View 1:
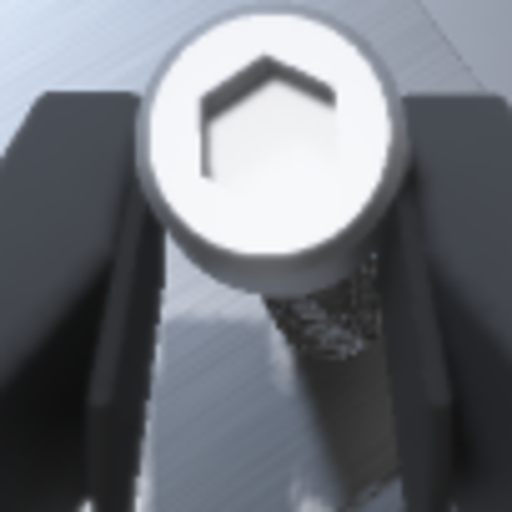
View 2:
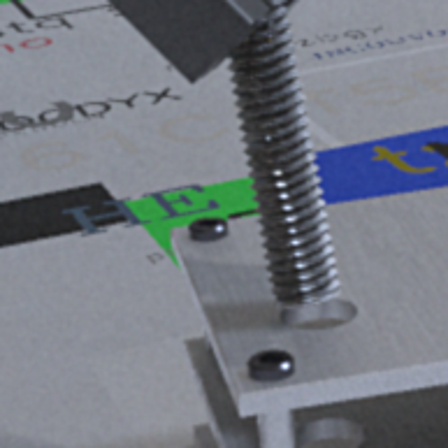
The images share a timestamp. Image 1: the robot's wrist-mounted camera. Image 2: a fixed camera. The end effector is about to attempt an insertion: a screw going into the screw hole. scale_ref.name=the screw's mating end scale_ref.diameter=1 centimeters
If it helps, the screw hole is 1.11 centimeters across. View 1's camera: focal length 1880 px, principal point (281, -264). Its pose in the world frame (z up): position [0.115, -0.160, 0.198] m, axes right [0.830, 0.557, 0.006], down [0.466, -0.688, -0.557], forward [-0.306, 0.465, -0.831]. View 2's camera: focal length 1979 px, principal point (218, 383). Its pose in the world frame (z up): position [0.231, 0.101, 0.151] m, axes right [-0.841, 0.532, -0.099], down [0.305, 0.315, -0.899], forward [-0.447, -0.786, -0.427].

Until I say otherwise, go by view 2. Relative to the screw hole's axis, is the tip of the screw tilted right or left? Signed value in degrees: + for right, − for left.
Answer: 6
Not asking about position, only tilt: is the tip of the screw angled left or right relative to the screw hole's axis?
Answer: right
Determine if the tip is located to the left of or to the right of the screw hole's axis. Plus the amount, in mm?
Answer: 1 mm left
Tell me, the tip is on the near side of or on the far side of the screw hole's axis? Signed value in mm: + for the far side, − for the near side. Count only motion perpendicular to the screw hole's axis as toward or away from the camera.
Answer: 1
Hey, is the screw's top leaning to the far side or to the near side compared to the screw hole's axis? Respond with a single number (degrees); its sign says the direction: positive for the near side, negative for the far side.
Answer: -8
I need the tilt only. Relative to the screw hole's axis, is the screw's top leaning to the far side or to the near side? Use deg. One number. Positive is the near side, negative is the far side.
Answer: -8
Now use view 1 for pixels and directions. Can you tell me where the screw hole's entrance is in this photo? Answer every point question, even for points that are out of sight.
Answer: (332, 288)
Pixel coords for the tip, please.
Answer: (329, 300)
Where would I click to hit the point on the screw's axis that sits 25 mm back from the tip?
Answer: (309, 243)
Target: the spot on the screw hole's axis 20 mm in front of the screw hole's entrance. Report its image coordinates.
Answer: (339, 205)
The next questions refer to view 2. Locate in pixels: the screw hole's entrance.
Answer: (318, 313)
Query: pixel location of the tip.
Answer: (307, 298)
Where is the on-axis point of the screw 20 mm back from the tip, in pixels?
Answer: (281, 161)
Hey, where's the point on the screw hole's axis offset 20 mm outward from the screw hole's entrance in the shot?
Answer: (307, 180)
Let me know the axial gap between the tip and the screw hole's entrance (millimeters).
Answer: 2
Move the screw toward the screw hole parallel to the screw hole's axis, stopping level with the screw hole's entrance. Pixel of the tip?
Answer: (308, 312)
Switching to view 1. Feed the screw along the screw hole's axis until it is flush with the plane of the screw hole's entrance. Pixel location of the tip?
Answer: (328, 307)
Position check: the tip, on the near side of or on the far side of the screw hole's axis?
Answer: near side
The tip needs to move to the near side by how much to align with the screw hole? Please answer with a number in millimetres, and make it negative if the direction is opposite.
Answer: -2
